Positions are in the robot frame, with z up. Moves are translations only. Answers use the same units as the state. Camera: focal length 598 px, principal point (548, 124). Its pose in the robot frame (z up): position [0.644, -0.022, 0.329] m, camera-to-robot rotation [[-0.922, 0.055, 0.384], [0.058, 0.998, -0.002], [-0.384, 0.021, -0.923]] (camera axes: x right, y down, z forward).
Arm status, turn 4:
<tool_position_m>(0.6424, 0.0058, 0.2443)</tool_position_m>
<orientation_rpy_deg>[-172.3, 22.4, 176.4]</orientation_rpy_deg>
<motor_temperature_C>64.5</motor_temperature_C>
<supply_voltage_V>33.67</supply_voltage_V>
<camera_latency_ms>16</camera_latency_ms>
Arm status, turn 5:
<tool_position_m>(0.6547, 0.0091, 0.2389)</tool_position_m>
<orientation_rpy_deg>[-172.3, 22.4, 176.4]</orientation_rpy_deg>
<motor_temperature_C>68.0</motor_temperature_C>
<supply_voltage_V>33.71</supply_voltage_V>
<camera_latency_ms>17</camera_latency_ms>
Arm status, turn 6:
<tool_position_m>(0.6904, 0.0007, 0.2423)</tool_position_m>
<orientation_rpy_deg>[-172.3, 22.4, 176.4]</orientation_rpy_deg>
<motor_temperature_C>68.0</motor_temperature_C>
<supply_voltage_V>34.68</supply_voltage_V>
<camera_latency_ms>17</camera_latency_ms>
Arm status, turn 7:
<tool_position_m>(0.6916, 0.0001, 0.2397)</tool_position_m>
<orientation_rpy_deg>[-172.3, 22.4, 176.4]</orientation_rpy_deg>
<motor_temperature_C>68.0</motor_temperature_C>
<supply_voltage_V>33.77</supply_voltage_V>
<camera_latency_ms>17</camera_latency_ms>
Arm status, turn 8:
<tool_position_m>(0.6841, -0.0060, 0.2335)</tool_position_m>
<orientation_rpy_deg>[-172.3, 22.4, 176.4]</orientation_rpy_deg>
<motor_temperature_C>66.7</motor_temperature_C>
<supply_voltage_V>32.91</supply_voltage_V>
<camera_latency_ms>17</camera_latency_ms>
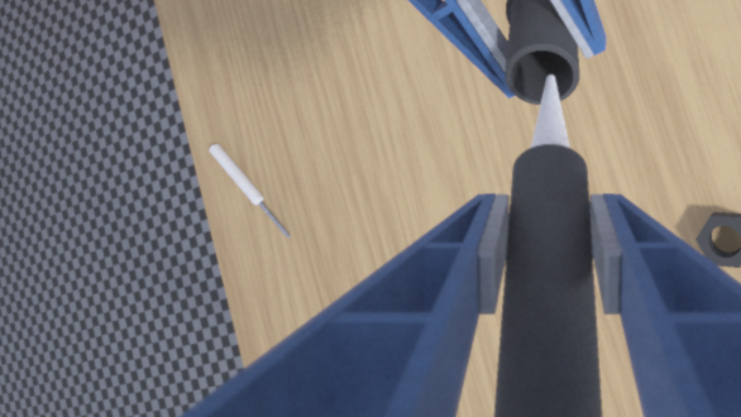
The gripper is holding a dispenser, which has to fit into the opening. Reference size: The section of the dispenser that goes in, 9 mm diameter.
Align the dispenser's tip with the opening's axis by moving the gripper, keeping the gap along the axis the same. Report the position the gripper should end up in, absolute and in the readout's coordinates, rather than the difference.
(0.6864, -0.0048, 0.2332)
